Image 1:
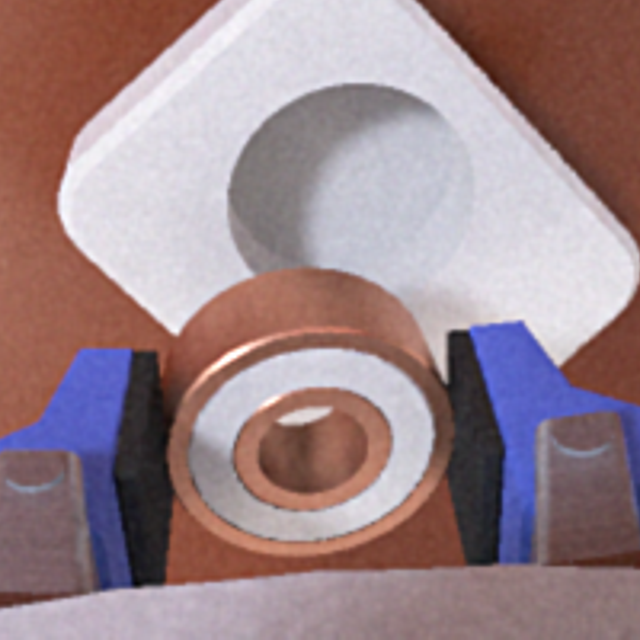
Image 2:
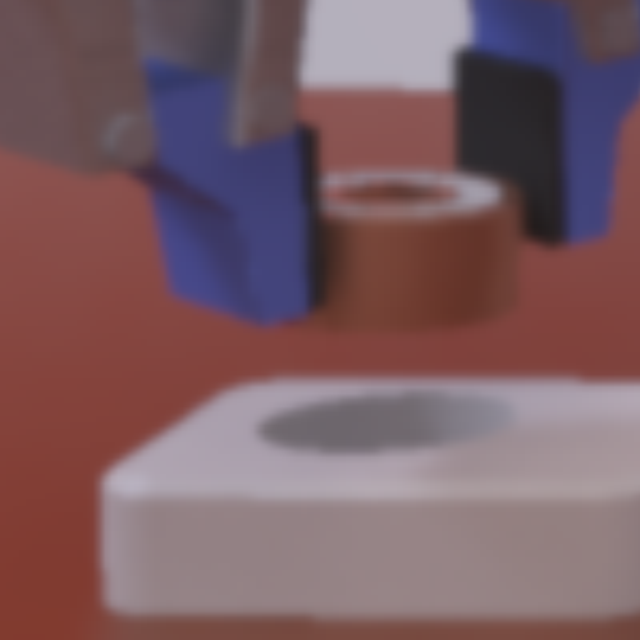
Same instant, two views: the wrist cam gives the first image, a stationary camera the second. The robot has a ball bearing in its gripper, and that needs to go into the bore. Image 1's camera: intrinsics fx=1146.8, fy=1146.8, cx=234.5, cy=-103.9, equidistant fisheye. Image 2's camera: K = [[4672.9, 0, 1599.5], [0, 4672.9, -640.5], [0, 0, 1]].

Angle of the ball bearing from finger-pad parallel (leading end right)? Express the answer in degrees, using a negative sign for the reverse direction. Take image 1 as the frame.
-6
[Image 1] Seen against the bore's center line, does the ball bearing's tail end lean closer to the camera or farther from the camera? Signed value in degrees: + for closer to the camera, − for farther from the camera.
-2
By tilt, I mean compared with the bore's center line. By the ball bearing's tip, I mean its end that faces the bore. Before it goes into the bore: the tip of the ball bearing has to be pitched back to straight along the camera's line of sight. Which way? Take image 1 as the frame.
Away from the lens
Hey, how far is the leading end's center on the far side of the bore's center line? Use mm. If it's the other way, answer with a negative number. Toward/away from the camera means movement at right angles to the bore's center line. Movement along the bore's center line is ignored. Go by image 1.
+11
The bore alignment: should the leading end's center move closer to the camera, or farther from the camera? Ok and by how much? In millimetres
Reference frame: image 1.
11 mm closer
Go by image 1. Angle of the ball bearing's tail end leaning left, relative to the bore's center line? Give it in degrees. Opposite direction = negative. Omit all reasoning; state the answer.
-2
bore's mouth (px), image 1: (352, 202)
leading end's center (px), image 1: (297, 383)
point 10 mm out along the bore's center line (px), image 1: (366, 241)
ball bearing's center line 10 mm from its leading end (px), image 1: (311, 442)
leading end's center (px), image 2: (386, 304)
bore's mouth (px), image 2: (388, 421)
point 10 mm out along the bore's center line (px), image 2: (387, 327)
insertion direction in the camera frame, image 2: [0.01, 1.00, 0.02]
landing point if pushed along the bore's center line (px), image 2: (388, 455)
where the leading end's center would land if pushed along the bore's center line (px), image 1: (284, 310)
